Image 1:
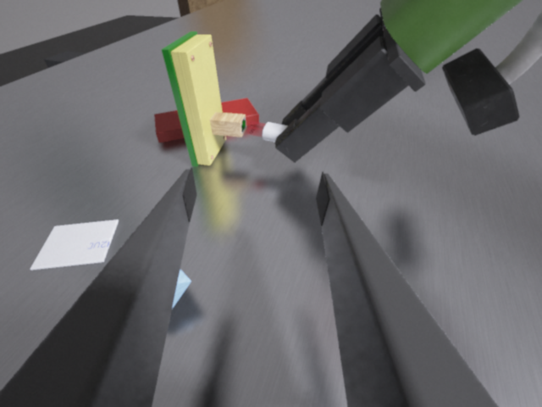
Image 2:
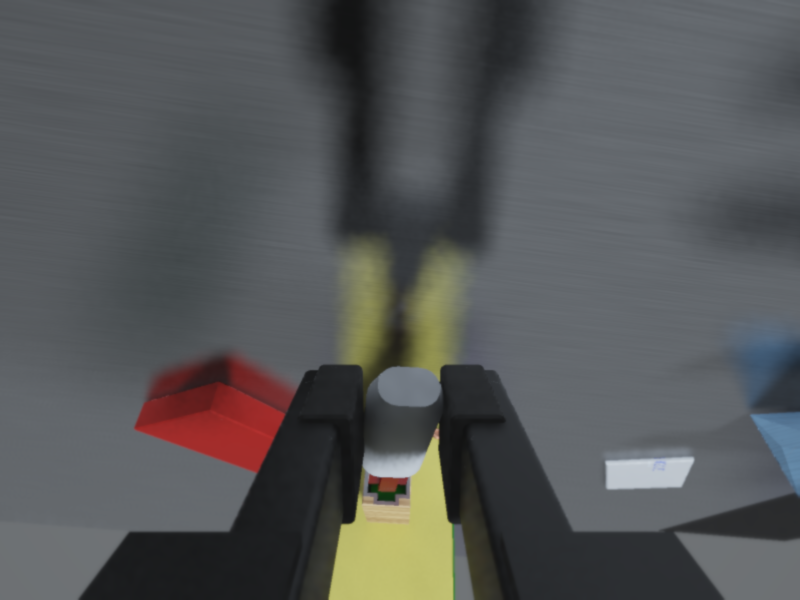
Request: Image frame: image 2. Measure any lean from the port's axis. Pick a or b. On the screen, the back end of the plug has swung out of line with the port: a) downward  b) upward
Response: b
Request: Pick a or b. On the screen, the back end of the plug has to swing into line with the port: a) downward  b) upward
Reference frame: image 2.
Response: a
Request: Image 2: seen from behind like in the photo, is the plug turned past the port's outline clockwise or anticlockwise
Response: anticlockwise
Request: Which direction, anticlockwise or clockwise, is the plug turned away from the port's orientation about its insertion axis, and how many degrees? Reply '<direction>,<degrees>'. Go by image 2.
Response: anticlockwise,3
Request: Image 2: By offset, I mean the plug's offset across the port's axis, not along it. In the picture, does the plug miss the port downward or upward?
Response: It misses upward in the picture.
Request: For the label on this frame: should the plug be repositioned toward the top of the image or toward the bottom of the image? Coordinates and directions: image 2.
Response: Bottom
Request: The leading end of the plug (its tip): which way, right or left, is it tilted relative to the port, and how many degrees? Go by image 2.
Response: Left, 6°
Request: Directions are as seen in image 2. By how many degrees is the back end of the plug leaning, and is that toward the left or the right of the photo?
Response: 6°, toward the right.
